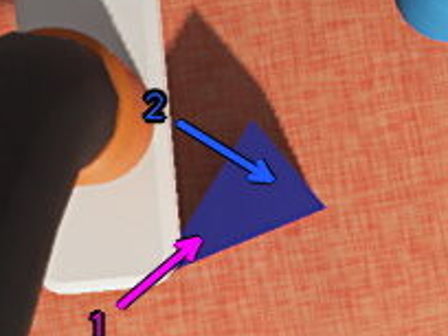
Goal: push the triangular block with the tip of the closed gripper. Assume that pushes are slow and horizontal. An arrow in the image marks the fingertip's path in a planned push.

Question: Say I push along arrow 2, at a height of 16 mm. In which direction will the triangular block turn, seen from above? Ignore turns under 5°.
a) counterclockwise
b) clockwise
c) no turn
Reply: b

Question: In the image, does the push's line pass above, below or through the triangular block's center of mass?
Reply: Above it

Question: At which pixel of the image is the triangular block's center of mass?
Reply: [244, 200]

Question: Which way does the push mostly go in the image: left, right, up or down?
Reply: right

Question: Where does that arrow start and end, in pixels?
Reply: From [180, 123] to [270, 179]
